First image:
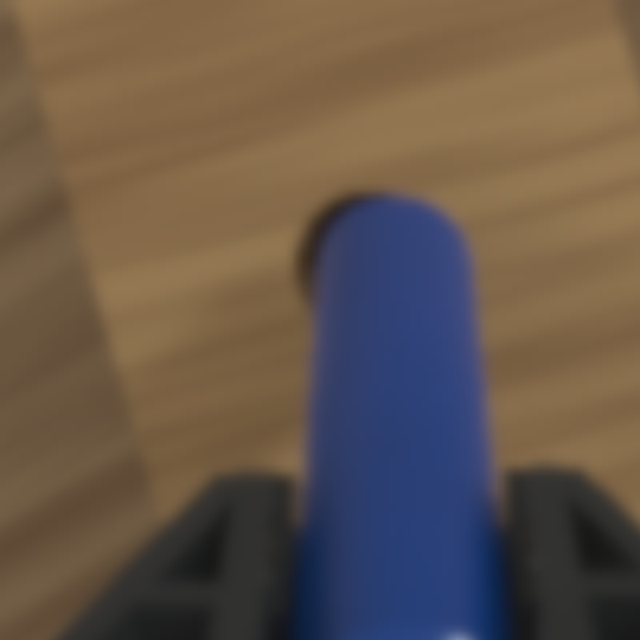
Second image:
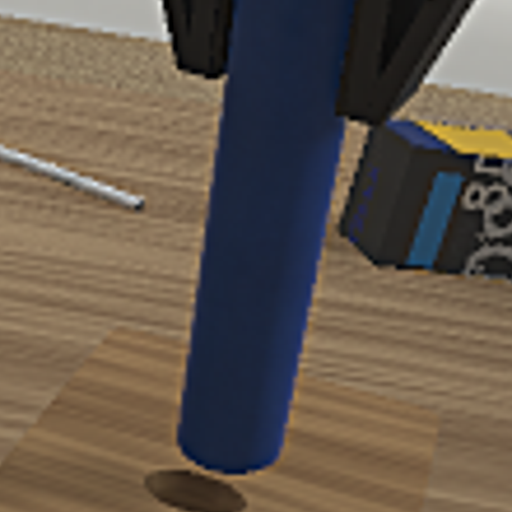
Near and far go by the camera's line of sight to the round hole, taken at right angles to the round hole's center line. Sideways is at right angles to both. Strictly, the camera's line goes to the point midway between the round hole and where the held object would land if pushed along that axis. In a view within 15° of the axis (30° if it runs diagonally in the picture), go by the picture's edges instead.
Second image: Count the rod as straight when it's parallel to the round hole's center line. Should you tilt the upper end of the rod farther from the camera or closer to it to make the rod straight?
farther

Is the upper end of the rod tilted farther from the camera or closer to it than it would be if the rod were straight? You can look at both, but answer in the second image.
closer

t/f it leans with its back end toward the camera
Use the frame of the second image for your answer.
true

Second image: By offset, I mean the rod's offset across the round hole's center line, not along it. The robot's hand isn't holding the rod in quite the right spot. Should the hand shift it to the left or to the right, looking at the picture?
It should shift it to the left.

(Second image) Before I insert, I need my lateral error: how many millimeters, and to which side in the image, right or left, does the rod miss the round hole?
2.5 mm, right

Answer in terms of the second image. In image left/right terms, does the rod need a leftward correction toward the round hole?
Yes

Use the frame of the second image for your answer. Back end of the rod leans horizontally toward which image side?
Left

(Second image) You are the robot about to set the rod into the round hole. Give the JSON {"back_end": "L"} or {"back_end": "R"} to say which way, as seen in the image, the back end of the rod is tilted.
{"back_end": "L"}
